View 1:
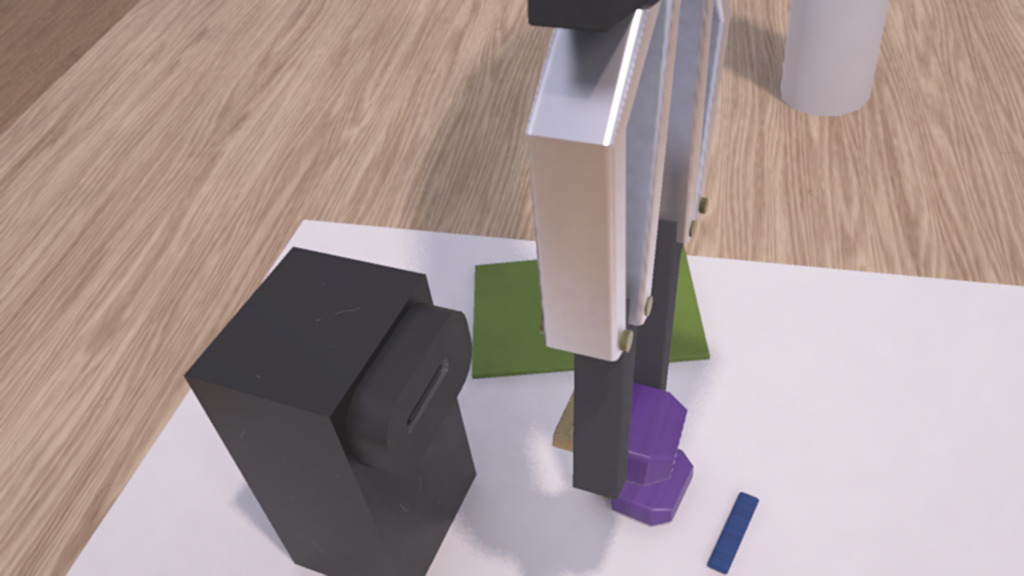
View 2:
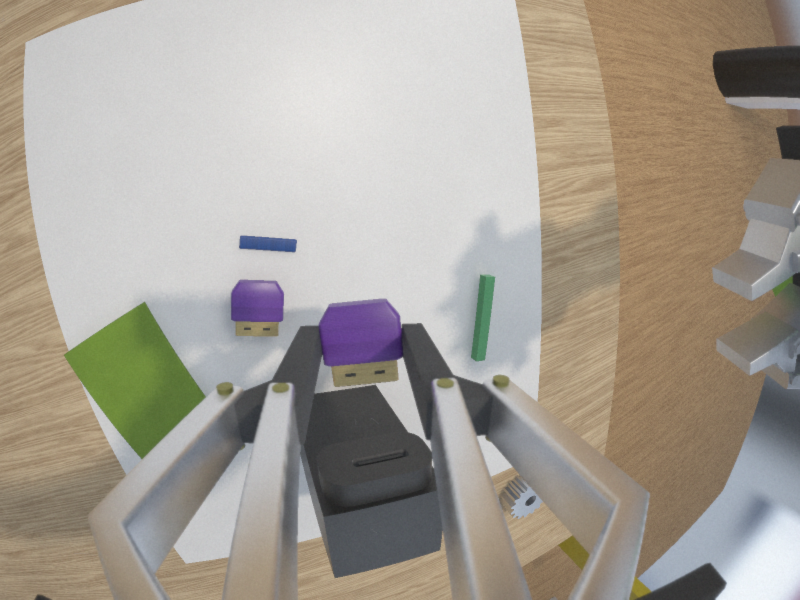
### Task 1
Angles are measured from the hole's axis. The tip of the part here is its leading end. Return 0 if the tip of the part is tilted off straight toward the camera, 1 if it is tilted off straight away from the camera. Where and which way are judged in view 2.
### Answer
0

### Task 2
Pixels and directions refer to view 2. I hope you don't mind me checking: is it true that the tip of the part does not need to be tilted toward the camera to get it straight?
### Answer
Yes

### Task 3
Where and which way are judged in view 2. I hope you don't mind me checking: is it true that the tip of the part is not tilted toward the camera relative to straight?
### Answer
No

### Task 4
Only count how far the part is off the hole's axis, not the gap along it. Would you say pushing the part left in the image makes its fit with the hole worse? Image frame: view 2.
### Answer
Yes

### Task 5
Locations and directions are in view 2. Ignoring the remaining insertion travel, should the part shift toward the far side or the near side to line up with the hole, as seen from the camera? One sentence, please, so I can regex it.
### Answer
It should shift toward the far side.

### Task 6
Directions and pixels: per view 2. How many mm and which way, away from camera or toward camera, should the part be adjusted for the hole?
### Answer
1.9 mm away from the camera.

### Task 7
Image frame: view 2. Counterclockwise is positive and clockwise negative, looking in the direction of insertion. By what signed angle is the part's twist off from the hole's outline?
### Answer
-15°

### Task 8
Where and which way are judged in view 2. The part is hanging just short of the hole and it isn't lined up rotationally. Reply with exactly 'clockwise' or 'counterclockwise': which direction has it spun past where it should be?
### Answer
clockwise

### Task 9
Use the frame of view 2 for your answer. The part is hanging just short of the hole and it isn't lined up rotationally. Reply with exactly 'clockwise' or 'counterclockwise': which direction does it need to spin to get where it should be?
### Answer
counterclockwise

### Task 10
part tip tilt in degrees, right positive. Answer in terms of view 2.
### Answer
5
